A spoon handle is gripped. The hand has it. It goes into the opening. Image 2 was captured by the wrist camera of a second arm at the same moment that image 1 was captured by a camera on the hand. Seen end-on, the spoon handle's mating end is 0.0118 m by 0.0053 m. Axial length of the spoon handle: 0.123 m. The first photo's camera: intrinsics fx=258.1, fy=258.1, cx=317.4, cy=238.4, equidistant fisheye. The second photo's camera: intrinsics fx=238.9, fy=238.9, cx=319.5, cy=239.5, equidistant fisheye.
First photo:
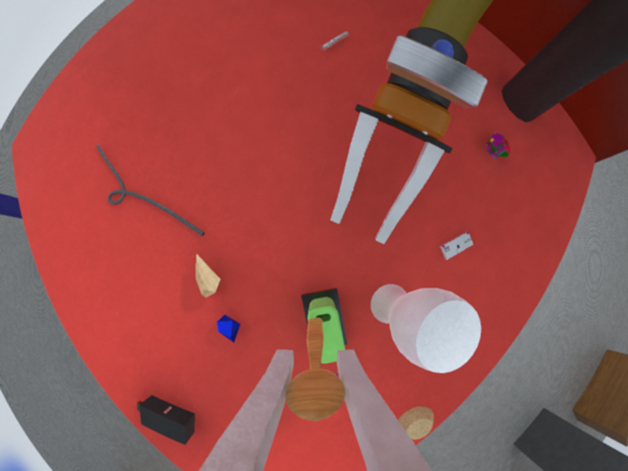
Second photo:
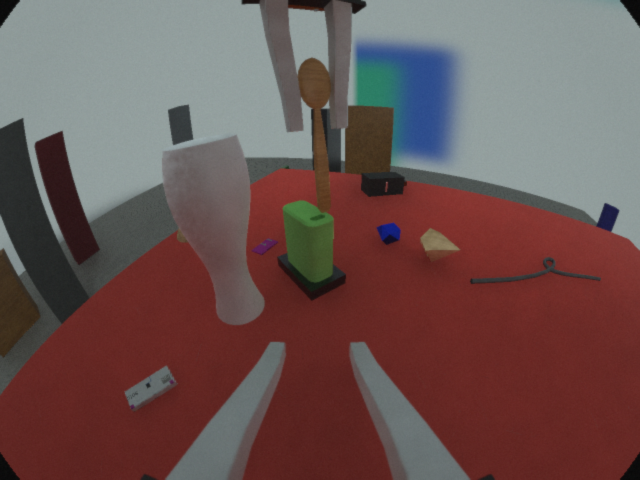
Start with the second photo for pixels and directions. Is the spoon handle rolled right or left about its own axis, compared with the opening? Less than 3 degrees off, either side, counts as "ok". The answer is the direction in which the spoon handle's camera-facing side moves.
Left
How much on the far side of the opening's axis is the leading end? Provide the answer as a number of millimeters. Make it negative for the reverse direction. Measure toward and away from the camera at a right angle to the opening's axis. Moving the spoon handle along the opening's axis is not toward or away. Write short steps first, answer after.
The second photo: leading end at (324, 211), opening at (317, 217)
The first photo: leading end at (315, 319), opening at (323, 318)
Let g be the gap along the axis, d the offset away from the second photo's camera, and s the offset to the right in the second photo
s ≈ 5.9 mm
In the second photo it looks 4.7 mm out along the axis: 0.89 g + 0.45 d - 0.01 s = 4.7
In the first photo it looks 0.5 mm out along the axis: 0.22 g + 0.84 d - 0.5 s = 0.5
Solving: g = 3.8 mm, d = 3.1 mm
Final answer: 3.1
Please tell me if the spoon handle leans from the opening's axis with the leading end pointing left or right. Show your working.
Leading end at (324, 211)
50 mm back along its center line: (320, 149)
If it were straight, that would be at (323, 150)
The difference has a component of 3.7 px left
At about 1.35 px/mm, that's 3.7 / 1.35 = 2.7 mm
Its tail end leans asin(2.7 / 50) = 3° that way, so its leading end points right
Final answer: Right
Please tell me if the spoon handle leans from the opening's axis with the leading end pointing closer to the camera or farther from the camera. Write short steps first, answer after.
If it were straight, the spoon handle would be seen about 65° from end-on
It's seen about 71° from end-on
Its tail end leans 71 - 65 = 6° farther from the camera, so its leading end points closer to the camera
Final answer: Closer
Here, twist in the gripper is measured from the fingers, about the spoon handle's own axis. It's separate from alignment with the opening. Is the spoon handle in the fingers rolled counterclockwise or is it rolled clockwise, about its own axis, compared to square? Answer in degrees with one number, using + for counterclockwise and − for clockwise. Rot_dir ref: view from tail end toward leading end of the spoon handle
5
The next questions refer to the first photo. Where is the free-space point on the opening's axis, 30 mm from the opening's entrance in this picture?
(324, 326)
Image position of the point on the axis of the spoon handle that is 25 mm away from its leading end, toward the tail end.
(315, 330)
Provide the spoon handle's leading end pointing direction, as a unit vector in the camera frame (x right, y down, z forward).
[-0.01, -0.04, 1.00]
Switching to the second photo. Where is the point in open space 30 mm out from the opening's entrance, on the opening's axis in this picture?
(316, 182)
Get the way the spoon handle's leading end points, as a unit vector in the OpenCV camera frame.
[0.08, 0.90, 0.43]
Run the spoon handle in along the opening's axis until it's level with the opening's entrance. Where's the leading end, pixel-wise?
(324, 215)
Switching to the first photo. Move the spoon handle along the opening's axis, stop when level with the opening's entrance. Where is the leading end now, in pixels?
(315, 318)
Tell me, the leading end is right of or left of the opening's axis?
Left
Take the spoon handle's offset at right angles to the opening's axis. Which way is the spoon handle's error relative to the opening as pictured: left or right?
Left
